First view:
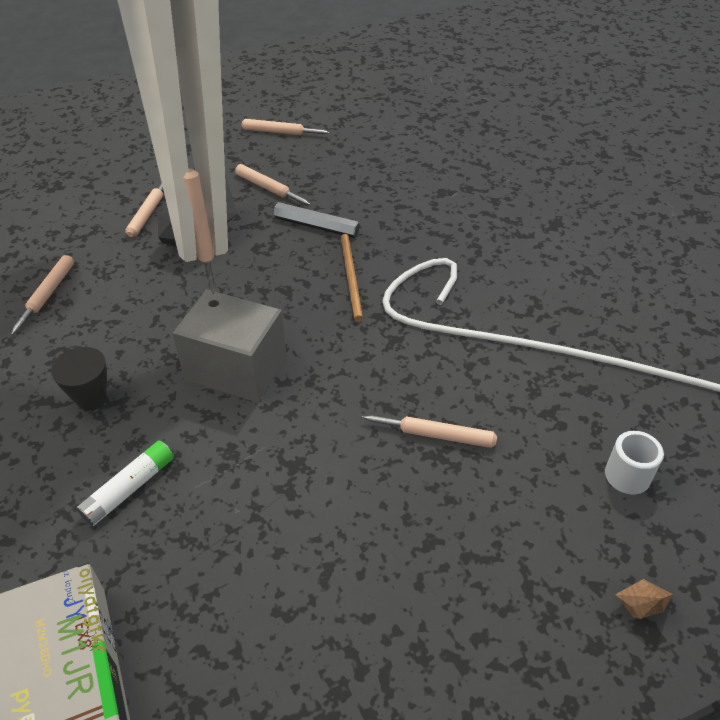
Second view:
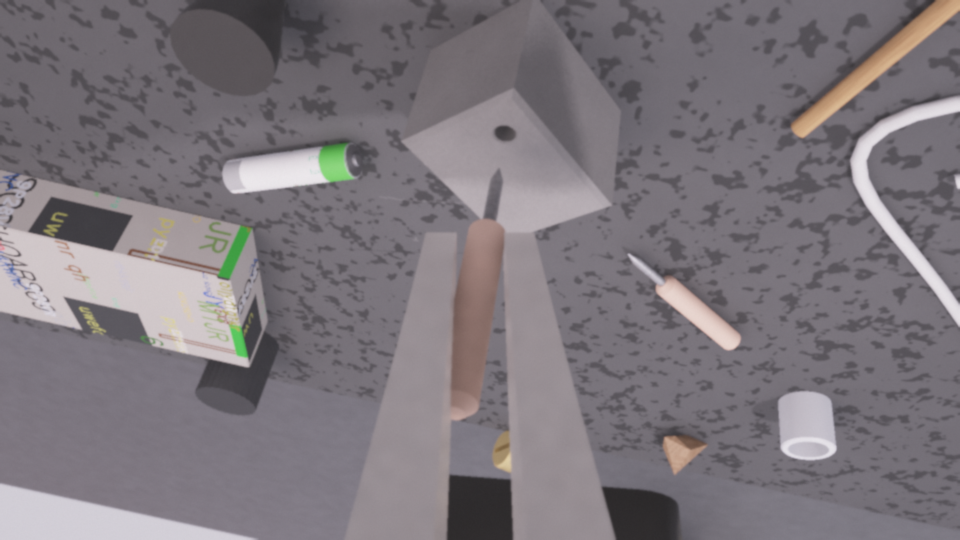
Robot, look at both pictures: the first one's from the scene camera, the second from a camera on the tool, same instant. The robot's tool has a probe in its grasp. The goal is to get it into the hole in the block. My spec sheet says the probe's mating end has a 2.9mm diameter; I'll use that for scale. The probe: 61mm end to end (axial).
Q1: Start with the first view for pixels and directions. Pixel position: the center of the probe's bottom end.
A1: (213, 294)
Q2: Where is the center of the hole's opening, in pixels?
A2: (213, 303)
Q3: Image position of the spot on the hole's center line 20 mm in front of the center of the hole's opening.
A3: (207, 270)
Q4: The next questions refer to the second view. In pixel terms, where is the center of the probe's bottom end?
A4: (499, 168)
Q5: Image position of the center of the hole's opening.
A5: (504, 134)
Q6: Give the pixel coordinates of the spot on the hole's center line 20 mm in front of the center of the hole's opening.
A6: (489, 204)
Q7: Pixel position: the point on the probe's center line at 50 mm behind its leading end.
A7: (464, 355)
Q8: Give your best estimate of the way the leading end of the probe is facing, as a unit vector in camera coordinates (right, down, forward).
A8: [0.13, -0.72, 0.69]
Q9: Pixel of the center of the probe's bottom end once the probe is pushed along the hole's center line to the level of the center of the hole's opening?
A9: (504, 143)
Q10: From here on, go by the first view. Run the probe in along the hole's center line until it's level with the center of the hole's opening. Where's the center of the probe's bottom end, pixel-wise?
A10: (215, 306)
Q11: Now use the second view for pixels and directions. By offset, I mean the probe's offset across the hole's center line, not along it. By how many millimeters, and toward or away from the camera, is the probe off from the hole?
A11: 2.5 mm away from the camera.
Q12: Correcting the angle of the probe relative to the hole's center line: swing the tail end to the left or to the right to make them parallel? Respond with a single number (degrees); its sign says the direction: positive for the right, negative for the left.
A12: -1
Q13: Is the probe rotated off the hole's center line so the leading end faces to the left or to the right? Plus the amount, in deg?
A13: left, 1°
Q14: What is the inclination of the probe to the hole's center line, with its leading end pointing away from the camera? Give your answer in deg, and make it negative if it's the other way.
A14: +8
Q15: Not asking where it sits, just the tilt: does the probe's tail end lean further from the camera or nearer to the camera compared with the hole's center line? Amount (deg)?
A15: nearer, 8°
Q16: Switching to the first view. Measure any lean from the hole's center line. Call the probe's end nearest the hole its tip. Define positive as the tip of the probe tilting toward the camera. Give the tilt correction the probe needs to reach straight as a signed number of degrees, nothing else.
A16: -8
